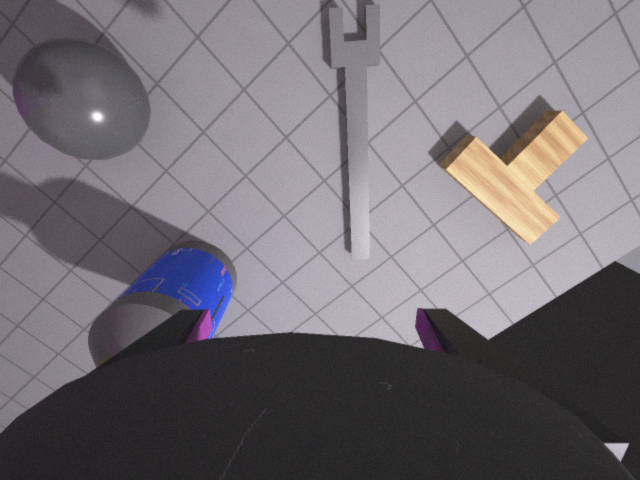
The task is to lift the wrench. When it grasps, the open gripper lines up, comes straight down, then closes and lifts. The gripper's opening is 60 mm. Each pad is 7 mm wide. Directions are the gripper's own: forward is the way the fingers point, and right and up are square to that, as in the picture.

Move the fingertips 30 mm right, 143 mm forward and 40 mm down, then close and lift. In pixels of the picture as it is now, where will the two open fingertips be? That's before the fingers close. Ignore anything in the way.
[318, 250] and [400, 250]

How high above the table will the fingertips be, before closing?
17 mm

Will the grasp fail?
Yes
